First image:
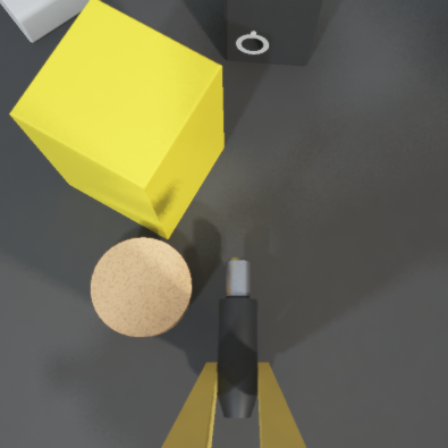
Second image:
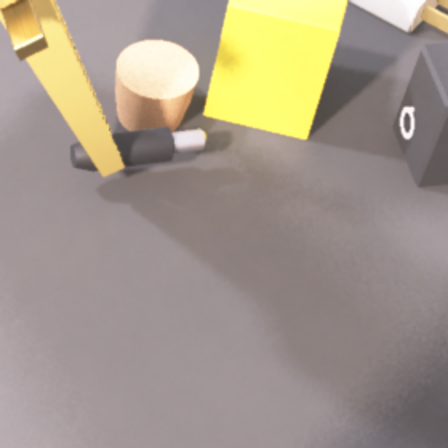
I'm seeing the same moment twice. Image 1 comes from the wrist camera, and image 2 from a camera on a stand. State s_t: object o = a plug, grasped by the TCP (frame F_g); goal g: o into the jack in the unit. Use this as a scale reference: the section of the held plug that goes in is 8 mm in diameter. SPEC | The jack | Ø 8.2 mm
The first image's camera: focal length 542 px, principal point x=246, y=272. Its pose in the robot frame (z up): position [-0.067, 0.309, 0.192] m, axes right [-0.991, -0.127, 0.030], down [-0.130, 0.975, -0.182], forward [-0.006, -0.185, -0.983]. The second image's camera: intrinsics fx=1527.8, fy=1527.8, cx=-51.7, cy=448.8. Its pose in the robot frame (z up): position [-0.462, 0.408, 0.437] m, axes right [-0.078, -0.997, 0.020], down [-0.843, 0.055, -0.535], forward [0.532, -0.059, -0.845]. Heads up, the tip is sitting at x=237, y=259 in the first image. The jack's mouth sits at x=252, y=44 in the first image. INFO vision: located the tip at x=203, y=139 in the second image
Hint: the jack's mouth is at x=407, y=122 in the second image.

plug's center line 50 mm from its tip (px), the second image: x=75, y=156
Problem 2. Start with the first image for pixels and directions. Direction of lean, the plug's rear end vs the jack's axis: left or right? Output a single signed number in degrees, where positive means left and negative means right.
-3.7
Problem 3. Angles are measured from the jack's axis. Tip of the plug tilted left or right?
Left
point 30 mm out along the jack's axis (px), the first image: x=247, y=121
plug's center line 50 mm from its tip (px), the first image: x=237, y=413
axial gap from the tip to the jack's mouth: 80.1 mm
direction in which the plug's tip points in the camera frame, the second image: [0.98, -0.15, 0.14]
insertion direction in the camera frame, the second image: [0.99, -0.11, 0.09]
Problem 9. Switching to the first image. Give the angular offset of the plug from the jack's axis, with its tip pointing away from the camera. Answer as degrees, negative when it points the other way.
0.9
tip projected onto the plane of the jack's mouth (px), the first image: x=253, y=42
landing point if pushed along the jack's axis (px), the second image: x=408, y=120
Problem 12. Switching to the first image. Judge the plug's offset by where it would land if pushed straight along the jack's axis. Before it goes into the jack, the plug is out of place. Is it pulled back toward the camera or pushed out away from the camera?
Pulled back
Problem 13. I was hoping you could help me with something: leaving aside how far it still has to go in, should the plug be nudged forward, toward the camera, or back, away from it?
back
